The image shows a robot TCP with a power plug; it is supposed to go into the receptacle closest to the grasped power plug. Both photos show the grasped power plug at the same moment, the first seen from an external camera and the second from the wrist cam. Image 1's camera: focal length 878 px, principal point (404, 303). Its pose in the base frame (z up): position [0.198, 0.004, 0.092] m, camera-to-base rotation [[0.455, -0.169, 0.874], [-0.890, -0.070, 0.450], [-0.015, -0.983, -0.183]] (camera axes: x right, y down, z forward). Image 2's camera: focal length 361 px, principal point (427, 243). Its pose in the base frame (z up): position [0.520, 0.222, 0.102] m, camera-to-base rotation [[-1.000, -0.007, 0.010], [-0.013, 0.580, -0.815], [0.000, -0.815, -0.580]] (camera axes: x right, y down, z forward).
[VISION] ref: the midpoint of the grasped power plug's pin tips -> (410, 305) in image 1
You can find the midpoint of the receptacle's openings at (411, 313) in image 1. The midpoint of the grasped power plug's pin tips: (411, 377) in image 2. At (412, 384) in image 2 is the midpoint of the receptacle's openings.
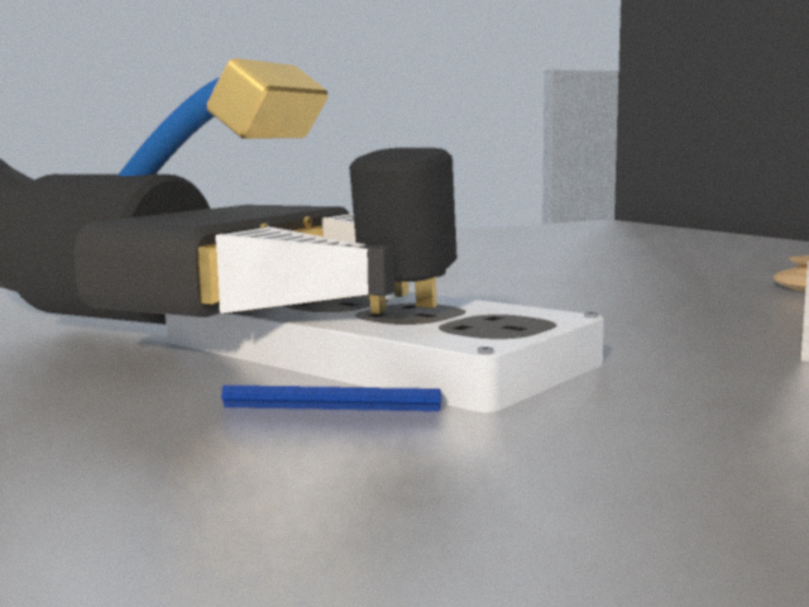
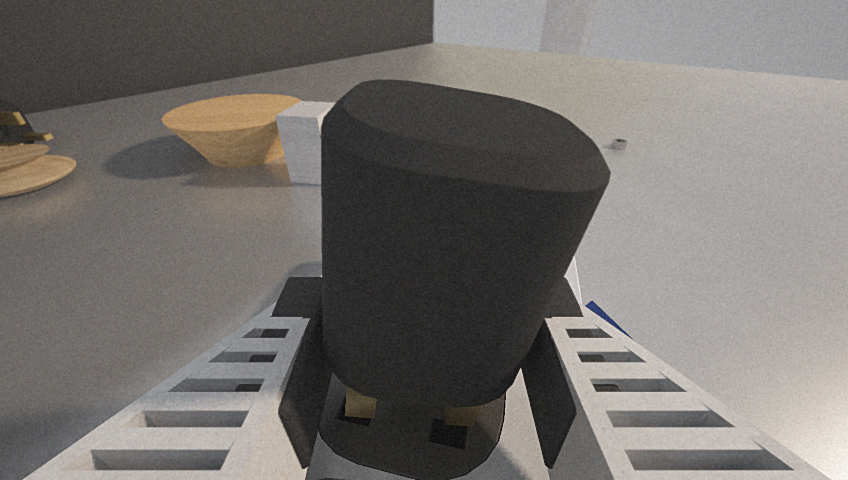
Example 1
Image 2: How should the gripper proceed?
Swing the power plug's back end 9° left, pivoting on its tip. Turn it 13° clockwise, as seen from its back end. Then push it straight in.
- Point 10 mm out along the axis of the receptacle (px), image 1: (410, 290)
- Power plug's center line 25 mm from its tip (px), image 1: (406, 248)
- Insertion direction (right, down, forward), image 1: [0.01, 0.98, 0.18]
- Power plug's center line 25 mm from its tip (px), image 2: (427, 303)
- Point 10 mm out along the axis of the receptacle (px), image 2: (411, 360)
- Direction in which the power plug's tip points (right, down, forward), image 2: [-0.16, 0.82, 0.55]
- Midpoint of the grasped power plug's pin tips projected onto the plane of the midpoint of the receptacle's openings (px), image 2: (412, 385)
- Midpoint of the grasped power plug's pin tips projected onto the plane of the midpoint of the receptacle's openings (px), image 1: (410, 313)
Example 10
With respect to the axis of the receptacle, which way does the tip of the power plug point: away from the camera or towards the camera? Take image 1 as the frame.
Away
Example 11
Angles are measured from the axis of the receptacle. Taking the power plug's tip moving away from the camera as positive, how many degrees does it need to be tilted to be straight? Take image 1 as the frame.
-9°
